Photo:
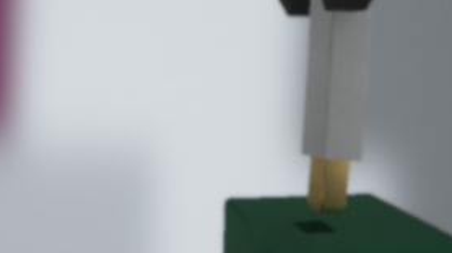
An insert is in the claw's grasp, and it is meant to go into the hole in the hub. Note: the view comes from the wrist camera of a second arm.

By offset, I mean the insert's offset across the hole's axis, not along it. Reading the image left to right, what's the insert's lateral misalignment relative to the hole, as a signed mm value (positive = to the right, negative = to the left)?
+1 mm
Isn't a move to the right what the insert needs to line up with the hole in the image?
No
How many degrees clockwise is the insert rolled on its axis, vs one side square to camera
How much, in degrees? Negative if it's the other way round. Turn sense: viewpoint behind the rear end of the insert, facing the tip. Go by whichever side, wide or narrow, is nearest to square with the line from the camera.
-21
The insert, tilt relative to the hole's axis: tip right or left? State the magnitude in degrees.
3° left
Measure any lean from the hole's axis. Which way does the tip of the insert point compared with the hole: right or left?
Left
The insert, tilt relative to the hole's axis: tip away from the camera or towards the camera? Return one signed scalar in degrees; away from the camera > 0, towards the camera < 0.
-6
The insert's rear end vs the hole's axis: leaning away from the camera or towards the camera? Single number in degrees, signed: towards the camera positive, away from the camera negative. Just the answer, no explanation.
-6
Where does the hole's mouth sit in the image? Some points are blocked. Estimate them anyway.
(313, 226)
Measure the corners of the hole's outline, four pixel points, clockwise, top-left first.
(291, 221), (321, 220), (336, 231), (305, 233)
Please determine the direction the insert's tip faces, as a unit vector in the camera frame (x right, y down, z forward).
[-0.07, 1.00, 0.01]
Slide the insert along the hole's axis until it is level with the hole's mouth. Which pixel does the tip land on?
(324, 225)
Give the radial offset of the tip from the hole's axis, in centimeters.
0.1
